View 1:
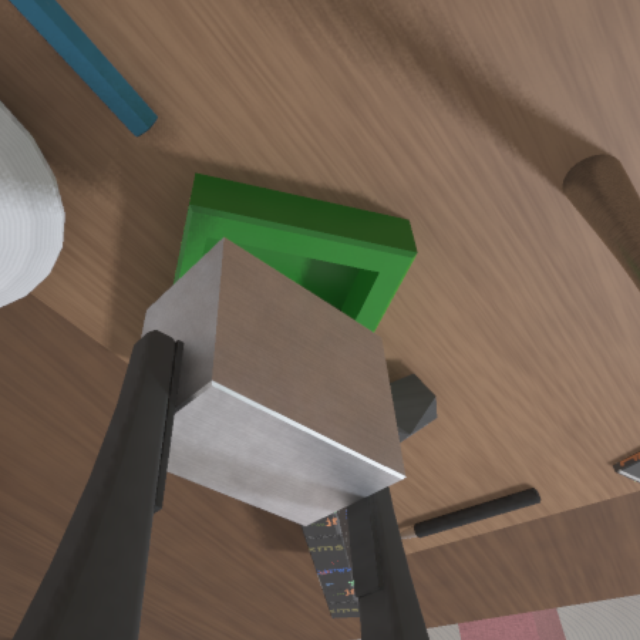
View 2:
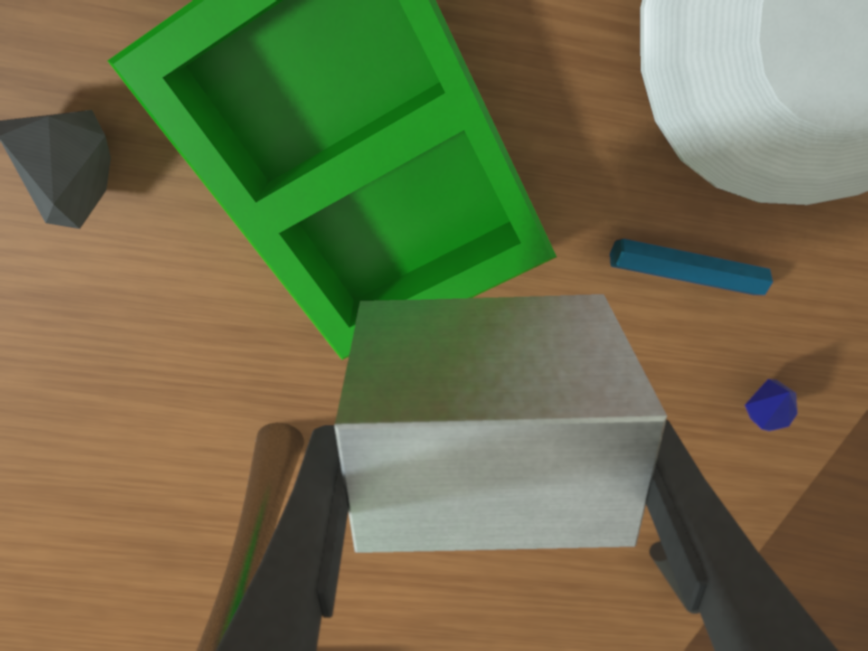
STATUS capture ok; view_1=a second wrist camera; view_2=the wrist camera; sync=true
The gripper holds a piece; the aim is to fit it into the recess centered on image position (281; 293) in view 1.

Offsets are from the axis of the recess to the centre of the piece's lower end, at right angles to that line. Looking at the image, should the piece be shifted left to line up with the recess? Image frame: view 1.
No

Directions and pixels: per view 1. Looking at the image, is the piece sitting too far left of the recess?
Yes

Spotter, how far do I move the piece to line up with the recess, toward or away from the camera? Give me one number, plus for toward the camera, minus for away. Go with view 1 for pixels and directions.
-22.6 mm

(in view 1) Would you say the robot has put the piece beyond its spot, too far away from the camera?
No

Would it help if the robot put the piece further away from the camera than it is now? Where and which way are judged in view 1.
Yes

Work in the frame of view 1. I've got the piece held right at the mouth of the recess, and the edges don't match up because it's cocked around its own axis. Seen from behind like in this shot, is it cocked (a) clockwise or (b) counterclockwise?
a

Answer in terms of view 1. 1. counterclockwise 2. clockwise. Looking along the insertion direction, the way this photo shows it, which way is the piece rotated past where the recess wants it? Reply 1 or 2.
2
